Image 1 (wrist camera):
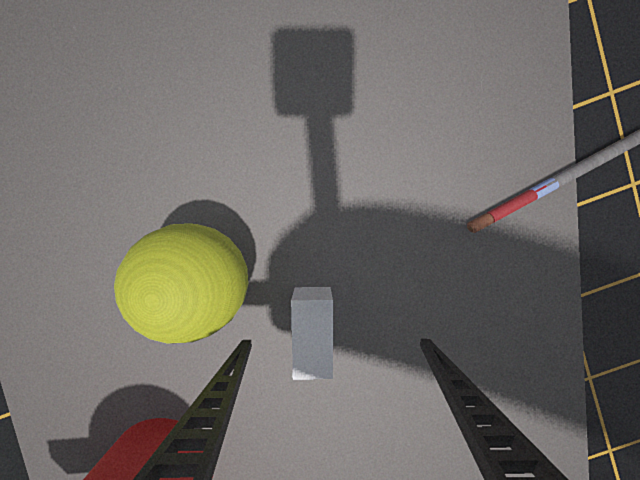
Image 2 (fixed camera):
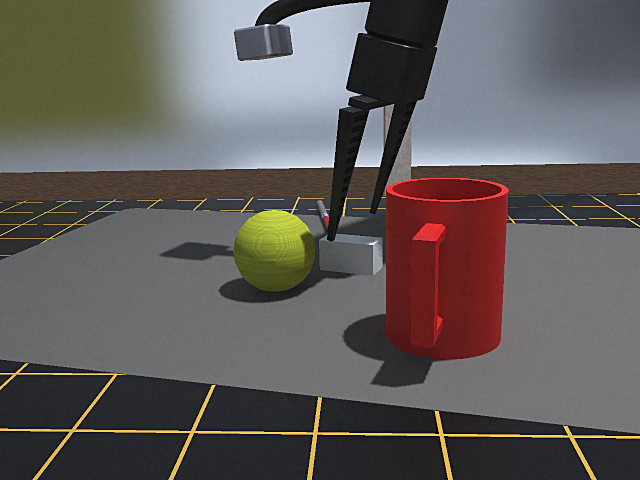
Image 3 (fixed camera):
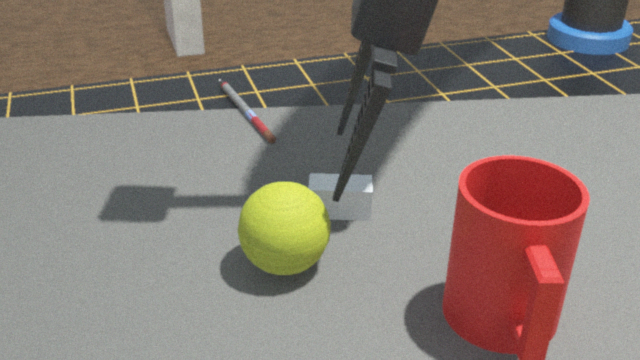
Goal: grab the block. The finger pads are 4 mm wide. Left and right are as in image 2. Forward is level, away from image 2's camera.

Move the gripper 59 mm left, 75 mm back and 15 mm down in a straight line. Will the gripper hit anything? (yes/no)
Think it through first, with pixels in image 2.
Path of the gripper's tip: [353, 225] to [274, 274]
Height above the table: 32 mm to 17 mm
After 15 mm, a finger hits the ball at [314, 247].
Answer: yes
